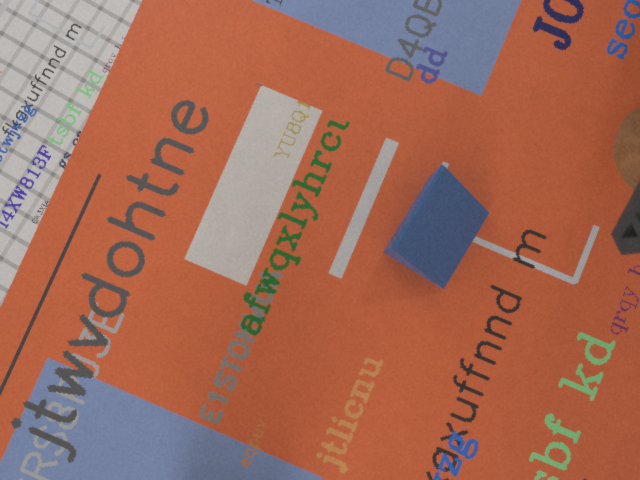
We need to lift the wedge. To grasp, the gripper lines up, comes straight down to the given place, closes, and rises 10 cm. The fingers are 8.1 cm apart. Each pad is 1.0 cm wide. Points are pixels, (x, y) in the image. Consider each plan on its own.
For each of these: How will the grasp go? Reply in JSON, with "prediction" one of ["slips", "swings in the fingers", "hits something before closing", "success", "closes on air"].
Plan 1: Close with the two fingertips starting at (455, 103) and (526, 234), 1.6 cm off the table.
{"prediction": "closes on air"}
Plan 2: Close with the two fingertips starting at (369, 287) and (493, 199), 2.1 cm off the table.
{"prediction": "slips"}
